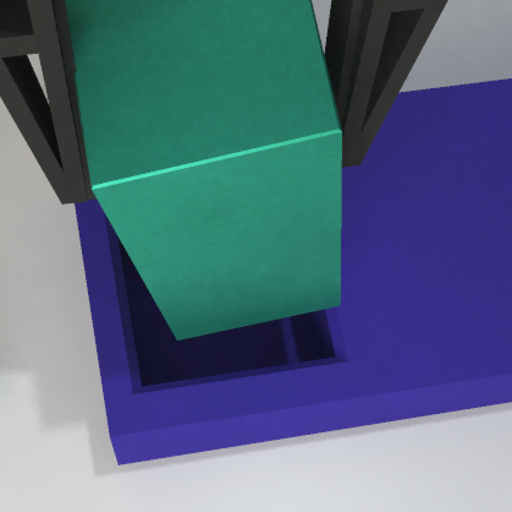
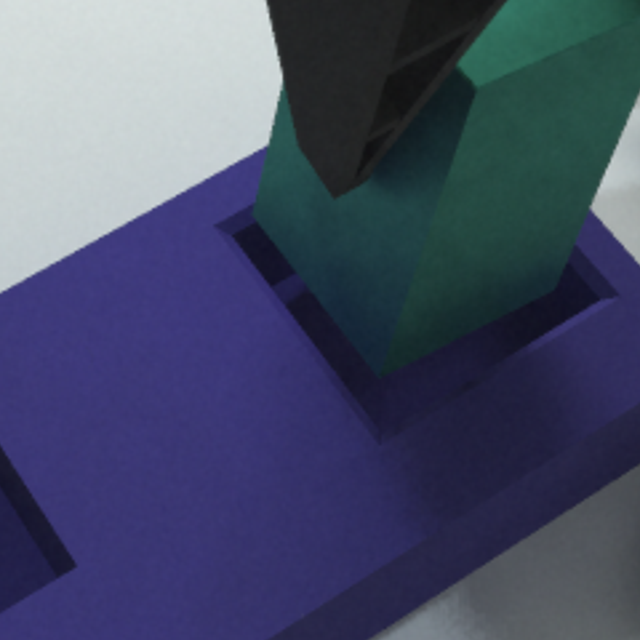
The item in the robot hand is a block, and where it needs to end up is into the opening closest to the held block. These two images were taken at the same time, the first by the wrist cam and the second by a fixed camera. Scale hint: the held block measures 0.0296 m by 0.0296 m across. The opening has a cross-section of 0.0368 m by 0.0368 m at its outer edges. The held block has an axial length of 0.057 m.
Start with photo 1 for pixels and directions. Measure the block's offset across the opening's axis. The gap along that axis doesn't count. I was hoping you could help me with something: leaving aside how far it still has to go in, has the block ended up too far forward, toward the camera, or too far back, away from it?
back
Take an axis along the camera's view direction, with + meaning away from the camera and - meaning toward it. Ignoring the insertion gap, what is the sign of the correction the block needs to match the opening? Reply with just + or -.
-
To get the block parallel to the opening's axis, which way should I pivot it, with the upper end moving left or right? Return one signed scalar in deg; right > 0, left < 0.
10
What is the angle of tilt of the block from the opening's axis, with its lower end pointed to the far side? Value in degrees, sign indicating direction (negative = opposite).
3
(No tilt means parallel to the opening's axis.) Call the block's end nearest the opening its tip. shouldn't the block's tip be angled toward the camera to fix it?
yes
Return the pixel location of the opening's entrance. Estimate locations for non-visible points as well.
(222, 276)
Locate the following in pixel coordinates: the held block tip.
(243, 247)
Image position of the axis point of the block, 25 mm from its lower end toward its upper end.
(226, 180)
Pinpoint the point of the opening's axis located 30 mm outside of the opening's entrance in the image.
(232, 196)
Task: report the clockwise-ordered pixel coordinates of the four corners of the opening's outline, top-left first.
(111, 202), (299, 177), (337, 353), (141, 383)
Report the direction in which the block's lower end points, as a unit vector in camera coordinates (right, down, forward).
[0.13, 0.20, 0.97]
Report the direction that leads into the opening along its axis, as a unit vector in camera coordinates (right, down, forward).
[-0.05, 0.24, 0.97]
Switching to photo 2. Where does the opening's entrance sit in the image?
(414, 260)
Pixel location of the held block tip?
(402, 253)
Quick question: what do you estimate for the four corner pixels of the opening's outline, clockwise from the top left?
(230, 228), (443, 109), (602, 293), (382, 428)
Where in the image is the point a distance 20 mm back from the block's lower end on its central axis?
(433, 160)
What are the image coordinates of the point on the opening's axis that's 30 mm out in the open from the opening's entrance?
(427, 140)
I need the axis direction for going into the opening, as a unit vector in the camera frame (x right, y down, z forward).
[0.02, 0.56, 0.83]
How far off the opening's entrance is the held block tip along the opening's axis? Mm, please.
8 mm
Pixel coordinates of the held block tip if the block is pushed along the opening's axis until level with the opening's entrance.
(399, 282)
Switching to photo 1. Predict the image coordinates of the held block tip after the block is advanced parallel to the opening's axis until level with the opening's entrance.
(240, 266)
